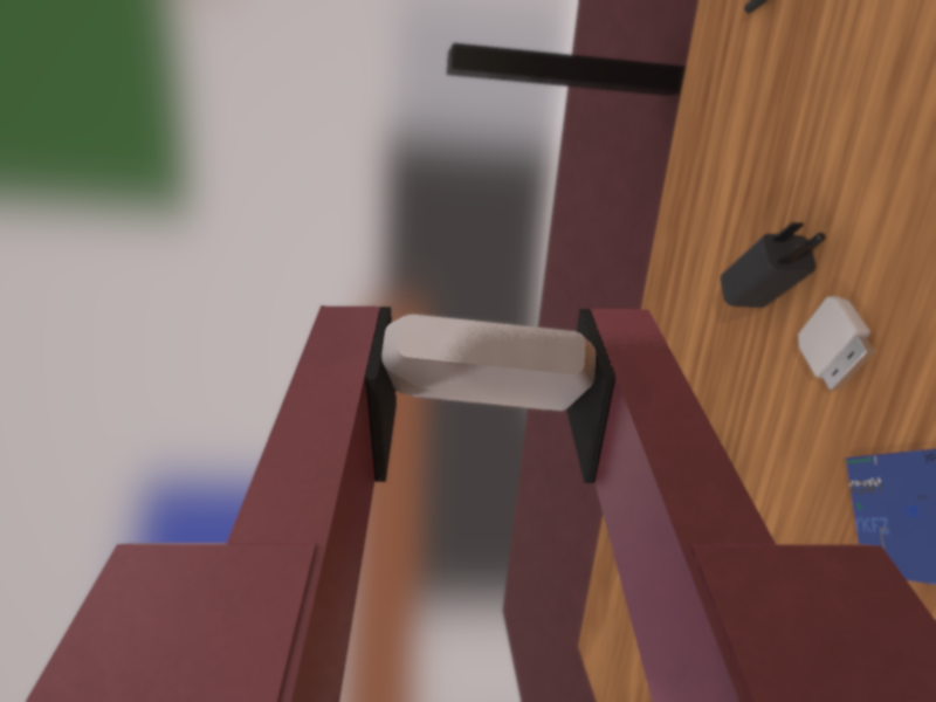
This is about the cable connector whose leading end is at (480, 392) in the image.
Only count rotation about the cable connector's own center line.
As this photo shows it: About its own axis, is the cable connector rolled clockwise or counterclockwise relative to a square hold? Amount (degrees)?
clockwise, 5.7 degrees
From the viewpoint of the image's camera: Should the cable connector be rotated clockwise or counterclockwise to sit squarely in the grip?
counterclockwise
